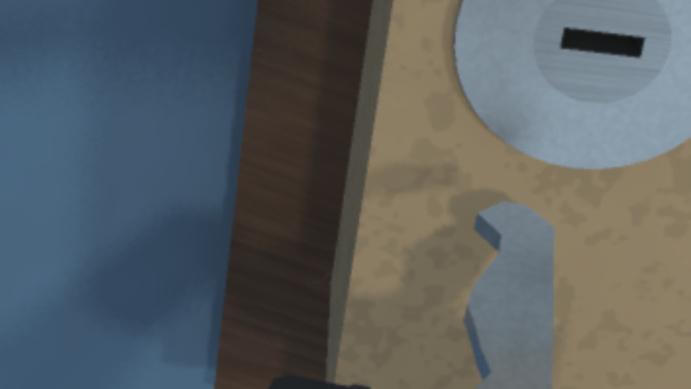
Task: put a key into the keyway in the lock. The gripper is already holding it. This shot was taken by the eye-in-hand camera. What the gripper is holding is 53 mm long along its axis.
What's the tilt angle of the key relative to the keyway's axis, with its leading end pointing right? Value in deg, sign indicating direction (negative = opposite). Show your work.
Leading end at (513, 211)
20 mm back along its center line: (507, 335)
If it were straight, that would be at (530, 334)
The difference has a component of 22.6 px left
At about 11.18 px/mm, that's 22.6 / 11.18 = 2.0 mm
Its rear end leans asin(2.0 / 20) = 6° that way, so its leading end points right
So: 6
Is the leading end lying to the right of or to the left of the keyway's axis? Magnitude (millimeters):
12.0 mm left
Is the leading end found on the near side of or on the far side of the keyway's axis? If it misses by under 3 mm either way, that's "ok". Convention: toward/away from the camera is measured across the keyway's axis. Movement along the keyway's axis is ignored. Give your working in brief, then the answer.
Leading end at (513, 211), keyway at (602, 42)
Gap along the axis ≈ 6.8 mm
Pushed straight in, it lands at (508, 175)
Its miss has a component of 112.4 px to the far side
Scale that way ≈ 8.46 px/mm
Offset = 112.4 / 8.46 = 13.3 mm
So: far side
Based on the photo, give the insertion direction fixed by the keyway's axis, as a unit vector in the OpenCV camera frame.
[-0.06, -0.45, 0.89]
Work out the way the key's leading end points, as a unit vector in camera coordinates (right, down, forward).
[0.04, -0.45, 0.89]
